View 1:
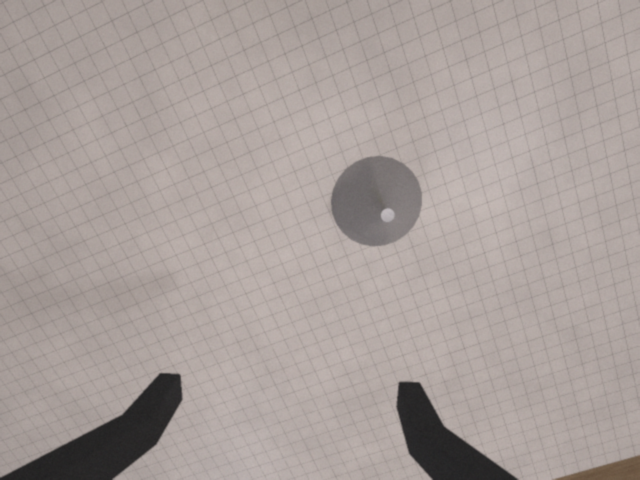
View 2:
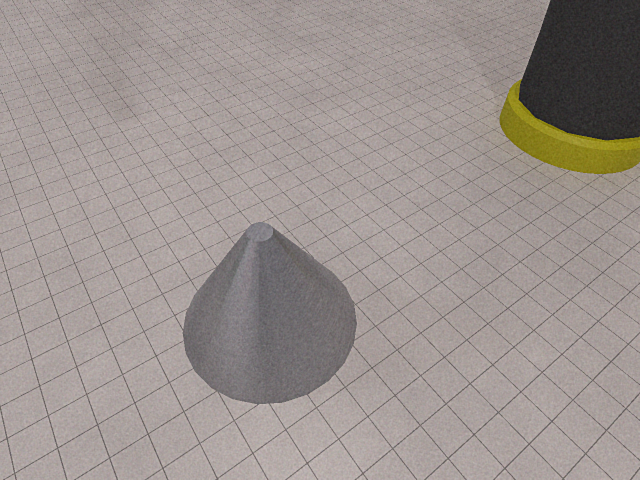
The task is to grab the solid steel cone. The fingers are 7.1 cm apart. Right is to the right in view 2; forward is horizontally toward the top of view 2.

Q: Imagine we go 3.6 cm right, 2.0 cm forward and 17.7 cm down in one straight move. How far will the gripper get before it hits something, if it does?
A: About 15.9 cm
